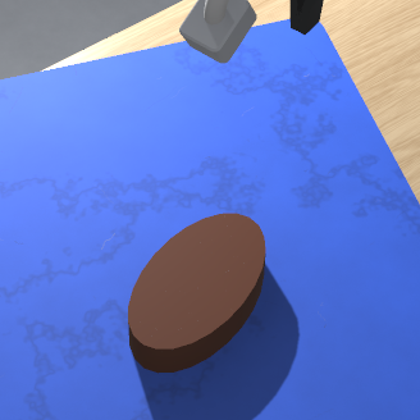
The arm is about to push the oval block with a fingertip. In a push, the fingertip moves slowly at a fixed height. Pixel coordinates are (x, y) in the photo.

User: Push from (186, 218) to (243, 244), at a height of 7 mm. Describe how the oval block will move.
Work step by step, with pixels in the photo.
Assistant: In the photo, it goes mostly right.
The center of mass is at (197, 290). Projected to the push's height, it's at (197, 297).
The push's line passes above the center of mass.
Pushing right, above the center of mass, turns it clockwise.
Answer: It slides, and turns clockwise by about 25° (seen from above).
